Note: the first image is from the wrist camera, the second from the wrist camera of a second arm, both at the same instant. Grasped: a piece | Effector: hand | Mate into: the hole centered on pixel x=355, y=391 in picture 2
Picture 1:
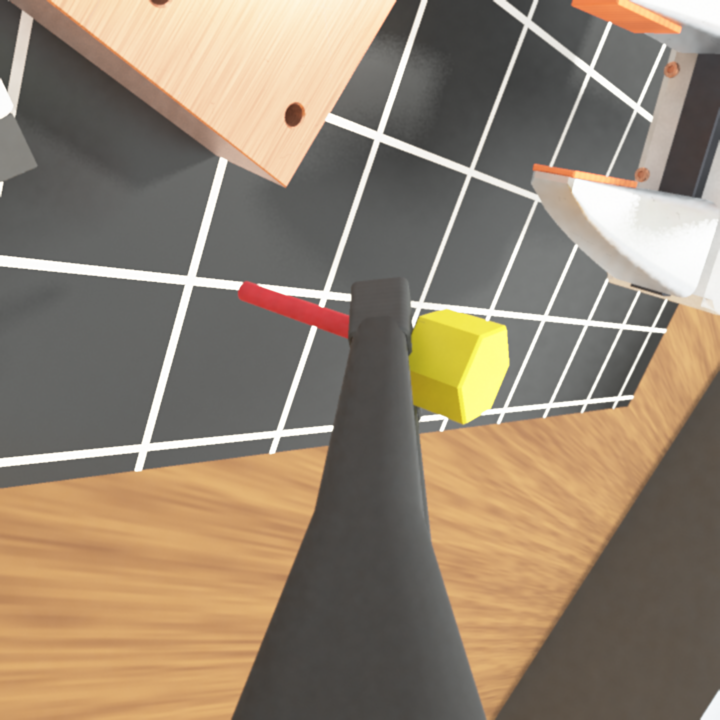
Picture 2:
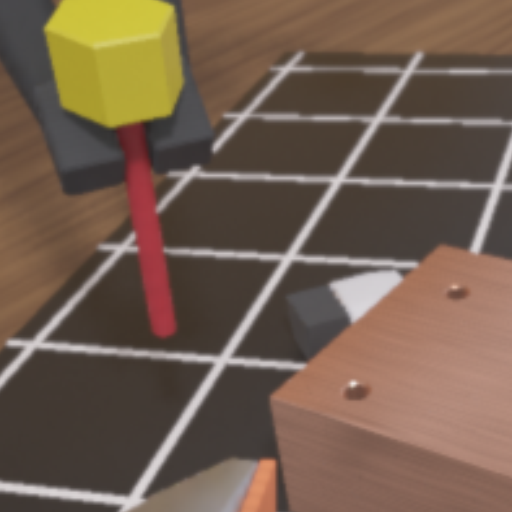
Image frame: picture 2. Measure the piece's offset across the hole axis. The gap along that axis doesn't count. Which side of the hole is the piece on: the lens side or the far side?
the far side
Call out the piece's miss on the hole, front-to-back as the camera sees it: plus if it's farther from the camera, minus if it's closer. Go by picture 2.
+22.0 mm
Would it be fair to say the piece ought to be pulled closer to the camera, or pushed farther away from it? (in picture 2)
pulled
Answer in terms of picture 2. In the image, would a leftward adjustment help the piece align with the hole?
No
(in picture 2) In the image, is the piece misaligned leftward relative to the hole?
Yes
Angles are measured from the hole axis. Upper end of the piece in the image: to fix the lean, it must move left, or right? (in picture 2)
left
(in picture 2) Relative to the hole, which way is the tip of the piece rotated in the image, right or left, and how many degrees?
Left, 4.3 degrees
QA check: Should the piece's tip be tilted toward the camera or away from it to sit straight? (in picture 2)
The tip should be tilted 9.9° toward the camera.
